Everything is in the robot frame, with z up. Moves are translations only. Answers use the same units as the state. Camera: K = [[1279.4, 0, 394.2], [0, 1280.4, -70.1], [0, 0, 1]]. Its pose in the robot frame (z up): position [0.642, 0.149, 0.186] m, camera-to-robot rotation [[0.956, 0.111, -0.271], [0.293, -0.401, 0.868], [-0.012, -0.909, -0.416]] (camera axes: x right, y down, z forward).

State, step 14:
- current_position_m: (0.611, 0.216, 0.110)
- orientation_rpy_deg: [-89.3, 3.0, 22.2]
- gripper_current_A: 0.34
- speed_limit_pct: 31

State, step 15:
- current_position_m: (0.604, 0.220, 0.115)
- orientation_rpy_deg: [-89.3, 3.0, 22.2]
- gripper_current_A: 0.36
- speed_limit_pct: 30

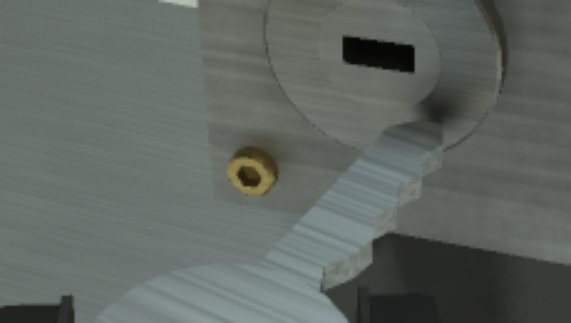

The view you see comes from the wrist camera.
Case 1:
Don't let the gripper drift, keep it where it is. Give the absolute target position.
(0.604, 0.220, 0.115)
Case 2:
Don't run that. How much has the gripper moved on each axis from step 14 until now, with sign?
(-0.007, 0.004, 0.005)
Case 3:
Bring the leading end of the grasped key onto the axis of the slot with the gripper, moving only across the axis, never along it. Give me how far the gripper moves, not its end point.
(-0.006, 0.000, 0.007)
